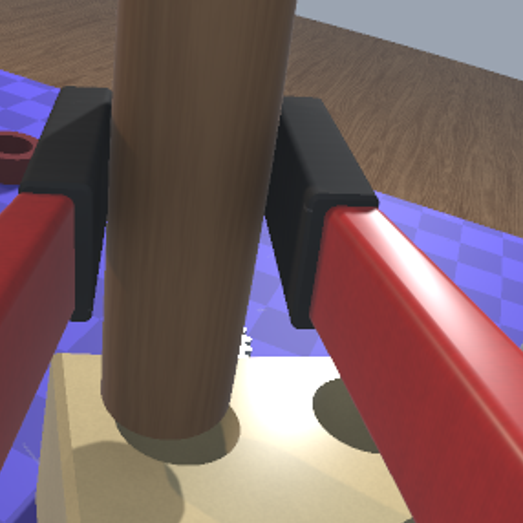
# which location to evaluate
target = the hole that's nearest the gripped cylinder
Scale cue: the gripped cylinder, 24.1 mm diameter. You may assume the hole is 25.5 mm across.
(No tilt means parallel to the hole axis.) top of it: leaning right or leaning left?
left
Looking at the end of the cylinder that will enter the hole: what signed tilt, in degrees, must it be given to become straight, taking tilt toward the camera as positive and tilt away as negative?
7°
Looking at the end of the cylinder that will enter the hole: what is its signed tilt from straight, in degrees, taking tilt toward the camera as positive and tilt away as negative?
-7°
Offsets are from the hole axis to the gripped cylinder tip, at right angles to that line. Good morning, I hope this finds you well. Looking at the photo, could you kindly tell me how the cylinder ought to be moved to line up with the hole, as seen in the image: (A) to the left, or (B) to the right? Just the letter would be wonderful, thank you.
B
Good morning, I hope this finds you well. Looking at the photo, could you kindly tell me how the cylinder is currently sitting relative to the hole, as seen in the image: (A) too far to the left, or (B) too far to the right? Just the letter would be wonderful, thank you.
A
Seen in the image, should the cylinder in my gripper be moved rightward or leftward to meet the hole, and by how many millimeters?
Rightward, 3.4 mm
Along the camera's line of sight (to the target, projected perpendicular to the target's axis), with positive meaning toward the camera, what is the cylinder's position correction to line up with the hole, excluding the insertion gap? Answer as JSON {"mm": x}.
{"mm": -4.4}
